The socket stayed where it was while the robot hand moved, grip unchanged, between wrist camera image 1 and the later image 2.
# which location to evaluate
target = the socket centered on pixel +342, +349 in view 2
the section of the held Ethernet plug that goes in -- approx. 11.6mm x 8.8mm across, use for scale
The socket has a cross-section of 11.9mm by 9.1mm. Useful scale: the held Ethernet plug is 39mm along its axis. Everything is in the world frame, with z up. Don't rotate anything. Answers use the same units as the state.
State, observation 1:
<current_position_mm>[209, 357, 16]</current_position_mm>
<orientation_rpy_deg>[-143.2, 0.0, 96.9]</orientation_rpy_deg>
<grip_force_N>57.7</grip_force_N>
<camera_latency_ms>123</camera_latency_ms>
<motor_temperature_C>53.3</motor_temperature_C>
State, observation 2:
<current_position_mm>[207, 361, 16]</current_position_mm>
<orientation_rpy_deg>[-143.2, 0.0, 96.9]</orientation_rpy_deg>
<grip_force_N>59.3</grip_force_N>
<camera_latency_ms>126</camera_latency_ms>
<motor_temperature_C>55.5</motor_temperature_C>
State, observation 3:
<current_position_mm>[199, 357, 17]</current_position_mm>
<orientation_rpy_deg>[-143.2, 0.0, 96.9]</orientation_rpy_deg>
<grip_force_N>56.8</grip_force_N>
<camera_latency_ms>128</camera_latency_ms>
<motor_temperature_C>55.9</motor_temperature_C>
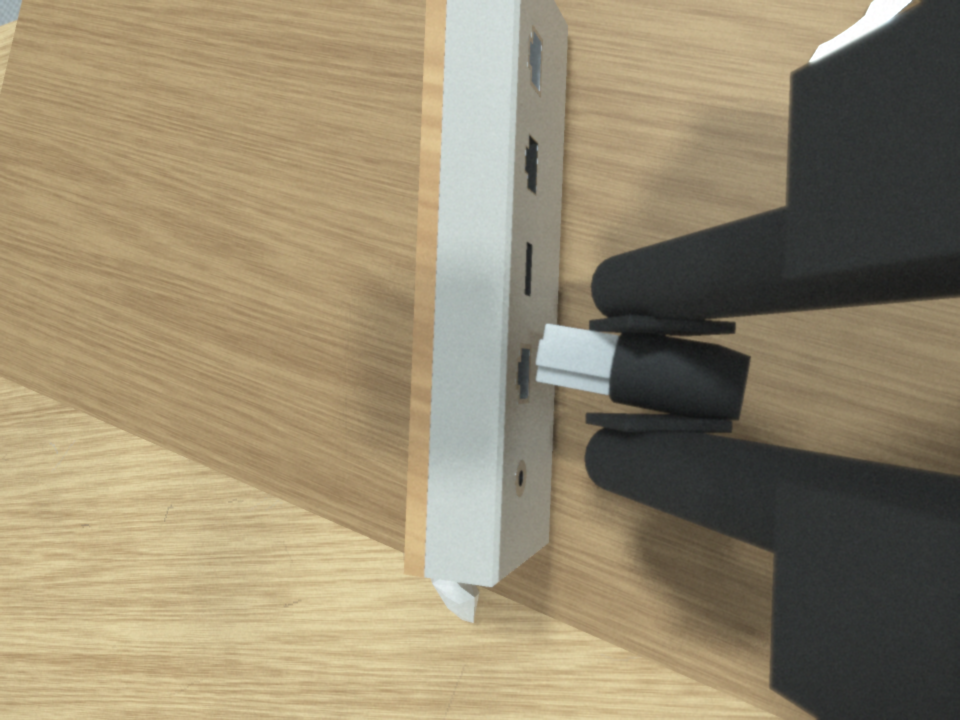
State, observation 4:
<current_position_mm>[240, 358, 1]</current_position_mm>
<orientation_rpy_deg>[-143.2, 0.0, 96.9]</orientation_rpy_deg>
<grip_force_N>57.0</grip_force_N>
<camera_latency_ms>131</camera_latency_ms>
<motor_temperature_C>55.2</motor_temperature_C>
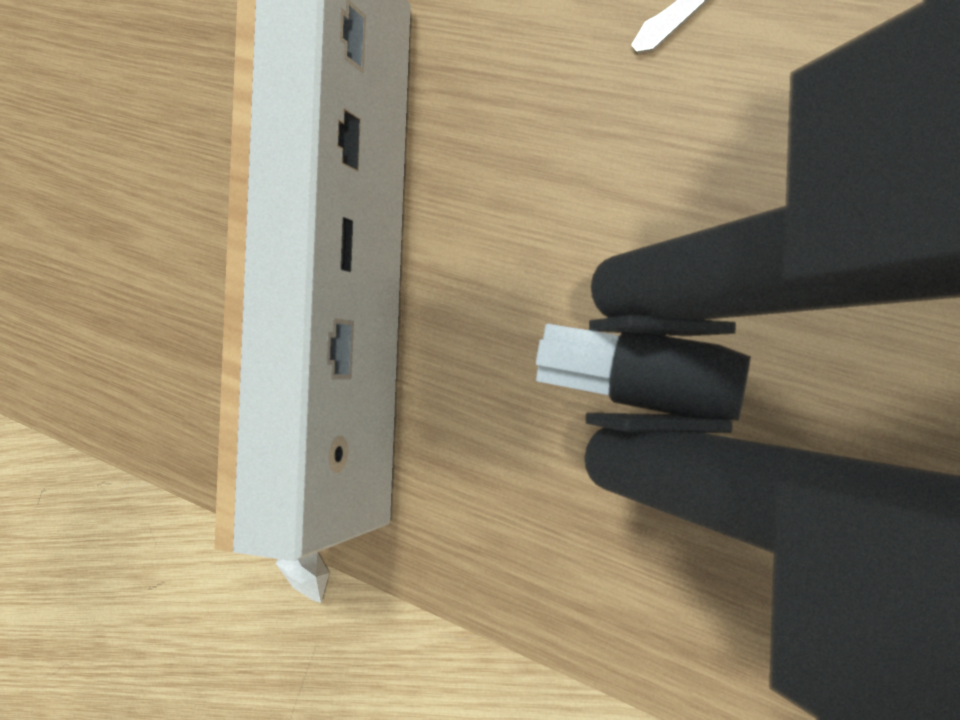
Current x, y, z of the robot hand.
[240, 358, 1]
